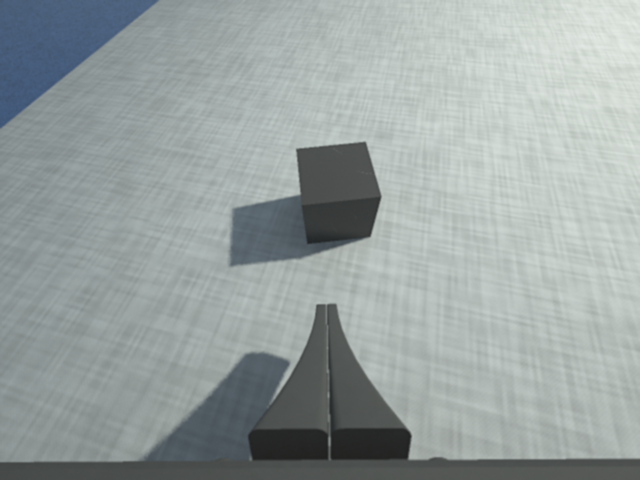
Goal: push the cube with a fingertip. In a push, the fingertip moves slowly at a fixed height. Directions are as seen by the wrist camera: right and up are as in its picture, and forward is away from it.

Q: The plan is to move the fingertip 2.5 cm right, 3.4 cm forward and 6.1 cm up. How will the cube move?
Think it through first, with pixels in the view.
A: The push goes from (326, 318) to (373, 184).
In the view, it goes mostly up.
The center of mass is at (335, 195). Projected to the push's height, it's at (335, 187).
The push's line passes right of the center of mass.
Pushing up, right of the center of mass, turns it counterclockwise.
Answer: It slides, and turns counterclockwise by about 40° (seen from above).

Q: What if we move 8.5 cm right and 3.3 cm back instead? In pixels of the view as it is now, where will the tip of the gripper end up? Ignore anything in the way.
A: (637, 353)

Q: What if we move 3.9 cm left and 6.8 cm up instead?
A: (229, 149)

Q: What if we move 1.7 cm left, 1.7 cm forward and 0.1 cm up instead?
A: (288, 306)

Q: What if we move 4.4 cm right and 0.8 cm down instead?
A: (437, 338)
